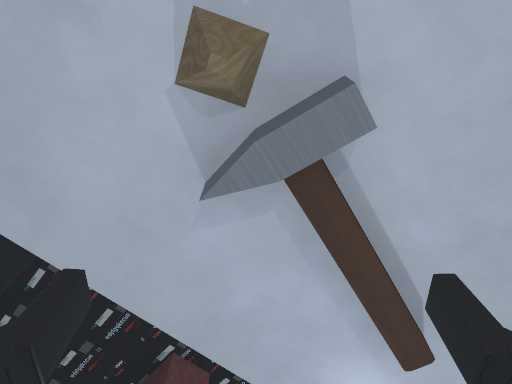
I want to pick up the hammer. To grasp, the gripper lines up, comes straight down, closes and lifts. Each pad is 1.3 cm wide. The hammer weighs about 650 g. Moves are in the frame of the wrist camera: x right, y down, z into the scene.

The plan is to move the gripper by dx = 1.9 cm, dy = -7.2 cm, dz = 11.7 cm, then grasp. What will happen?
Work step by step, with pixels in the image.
Open fingertips: (204, 120) and (372, 122)
Their height above the table: 1.2 cm
Way in: clear.
The fingers overlap it by 1.7 cm from their tips.
Width at the pads: 5.8 cm
Once gripped, the pads press on it about 15° from head-on.
Weight: about 650 g
Center of mass: (301, 155), 2.3 cm horizontally from the middle of where it's gripped
That's more twist than the pads can resist.
Answer: It swings in the fingers, since they grip too far from its center of mass.

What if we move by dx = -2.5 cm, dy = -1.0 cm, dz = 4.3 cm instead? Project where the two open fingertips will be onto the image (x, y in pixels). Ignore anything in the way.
(75, 237) and (321, 240)
